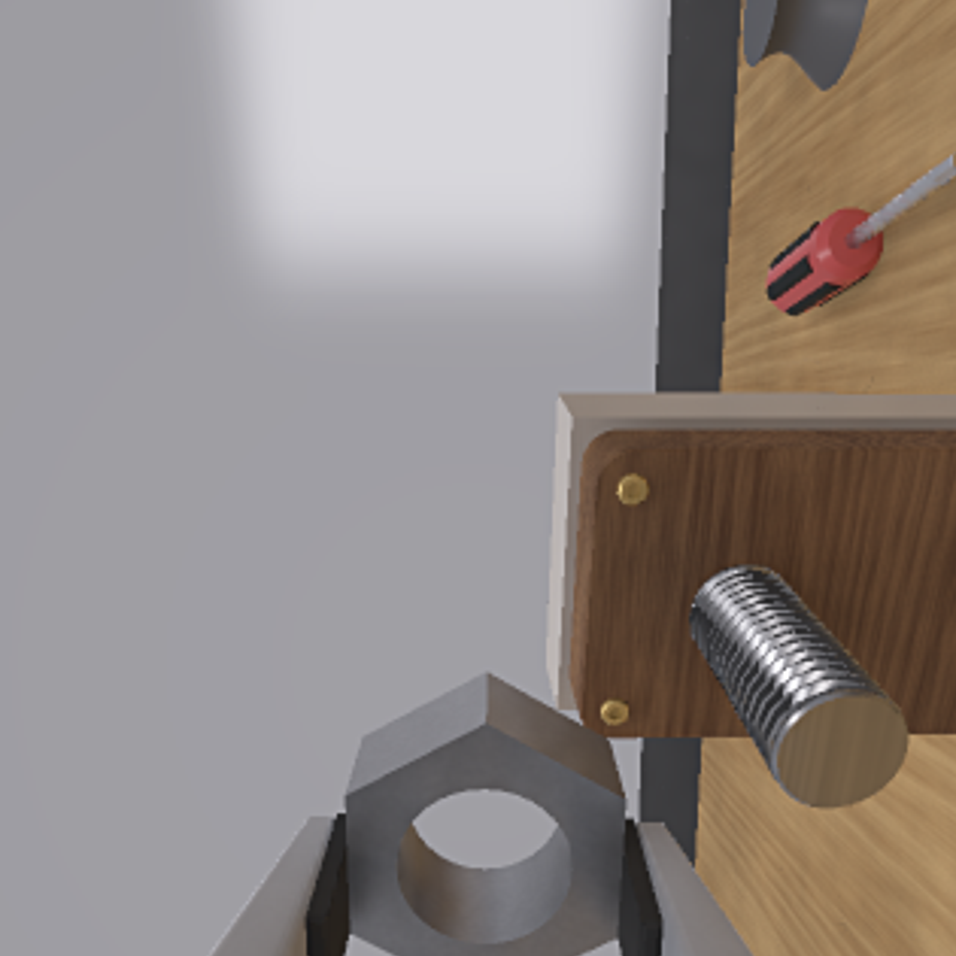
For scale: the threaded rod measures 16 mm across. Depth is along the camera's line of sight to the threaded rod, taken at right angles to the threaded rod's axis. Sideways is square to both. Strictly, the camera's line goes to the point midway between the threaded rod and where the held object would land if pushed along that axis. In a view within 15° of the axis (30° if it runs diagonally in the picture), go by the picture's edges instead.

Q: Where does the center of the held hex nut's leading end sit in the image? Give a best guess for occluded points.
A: (485, 801)

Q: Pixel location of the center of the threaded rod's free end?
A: (841, 753)

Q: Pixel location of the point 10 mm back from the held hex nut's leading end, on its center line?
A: (484, 849)

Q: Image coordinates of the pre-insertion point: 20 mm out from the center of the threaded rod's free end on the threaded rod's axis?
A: (921, 864)

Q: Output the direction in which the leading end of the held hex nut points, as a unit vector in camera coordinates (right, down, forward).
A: [0.02, -0.33, 0.94]

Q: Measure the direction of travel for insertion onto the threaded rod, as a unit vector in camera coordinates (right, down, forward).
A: [-0.04, -0.44, 0.90]

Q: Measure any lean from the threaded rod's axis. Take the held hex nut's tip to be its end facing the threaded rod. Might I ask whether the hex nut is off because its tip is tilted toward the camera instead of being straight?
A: No

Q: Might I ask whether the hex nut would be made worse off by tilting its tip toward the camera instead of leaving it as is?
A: No

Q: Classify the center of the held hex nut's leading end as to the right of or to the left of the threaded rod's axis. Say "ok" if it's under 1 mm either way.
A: left

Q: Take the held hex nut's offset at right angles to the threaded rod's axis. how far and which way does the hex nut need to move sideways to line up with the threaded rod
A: 37.7 mm right
